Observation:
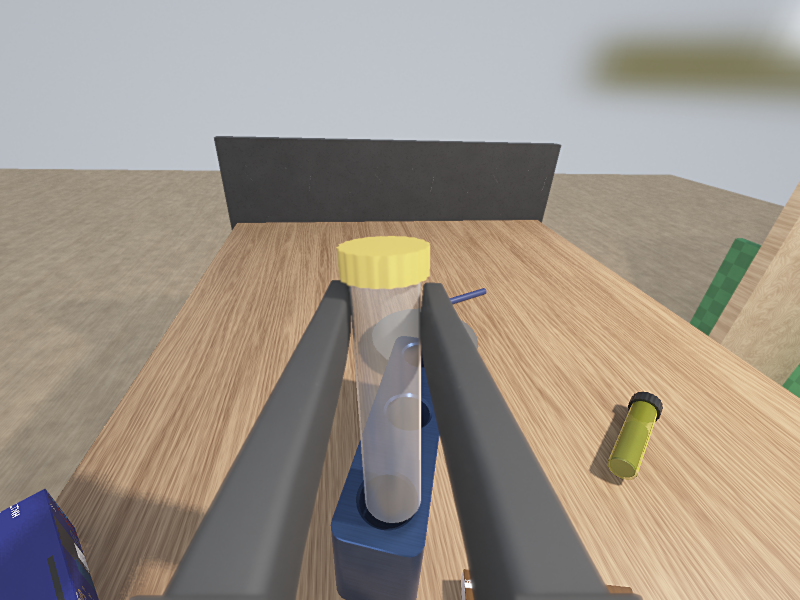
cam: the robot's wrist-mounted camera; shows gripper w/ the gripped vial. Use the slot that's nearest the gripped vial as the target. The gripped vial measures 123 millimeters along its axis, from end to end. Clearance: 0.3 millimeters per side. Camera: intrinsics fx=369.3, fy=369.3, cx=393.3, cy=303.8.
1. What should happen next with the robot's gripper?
Tilt the gripped vial's top 4° right and 9° closer to the camera, pivoting on its tip. Shift the gripped vial 2.9 mm left and 1.6 mm farther from the camera. Then slide it straight in.
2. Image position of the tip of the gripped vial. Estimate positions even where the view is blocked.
(393, 499)
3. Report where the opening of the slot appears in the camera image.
(387, 498)
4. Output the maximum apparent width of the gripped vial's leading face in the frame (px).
50
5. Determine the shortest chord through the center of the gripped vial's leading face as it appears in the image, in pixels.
42
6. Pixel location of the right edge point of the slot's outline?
(415, 500)
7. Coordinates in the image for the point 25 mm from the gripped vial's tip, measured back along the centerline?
(391, 458)
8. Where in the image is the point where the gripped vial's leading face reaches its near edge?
(391, 521)
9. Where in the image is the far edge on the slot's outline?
(388, 472)
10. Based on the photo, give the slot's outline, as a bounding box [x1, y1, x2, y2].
[359, 473, 415, 526]
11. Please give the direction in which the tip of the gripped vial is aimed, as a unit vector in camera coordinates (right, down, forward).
[0.03, 0.93, 0.36]
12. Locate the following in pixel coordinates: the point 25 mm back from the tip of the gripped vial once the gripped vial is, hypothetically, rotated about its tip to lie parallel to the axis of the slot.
(395, 466)
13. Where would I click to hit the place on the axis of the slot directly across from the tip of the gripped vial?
(387, 495)
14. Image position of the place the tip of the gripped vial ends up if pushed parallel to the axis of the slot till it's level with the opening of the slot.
(393, 501)
